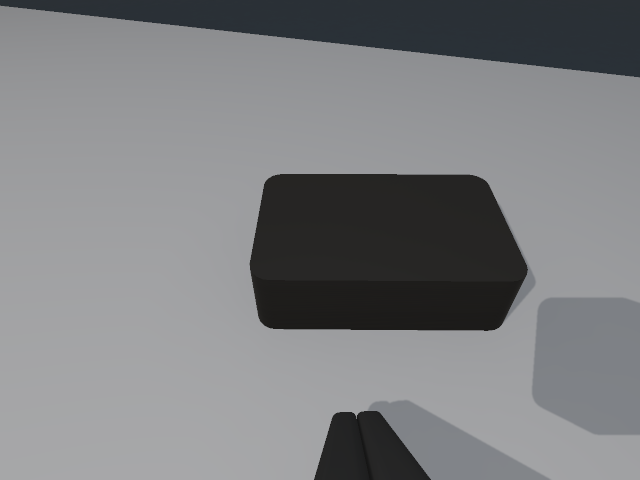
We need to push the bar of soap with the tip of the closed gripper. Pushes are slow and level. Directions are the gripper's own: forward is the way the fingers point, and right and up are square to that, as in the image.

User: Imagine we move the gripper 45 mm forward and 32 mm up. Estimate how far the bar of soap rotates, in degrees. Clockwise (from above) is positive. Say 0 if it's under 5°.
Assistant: 13

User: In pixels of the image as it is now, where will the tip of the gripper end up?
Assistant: [340, 260]

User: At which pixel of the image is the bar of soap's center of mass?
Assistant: [378, 246]
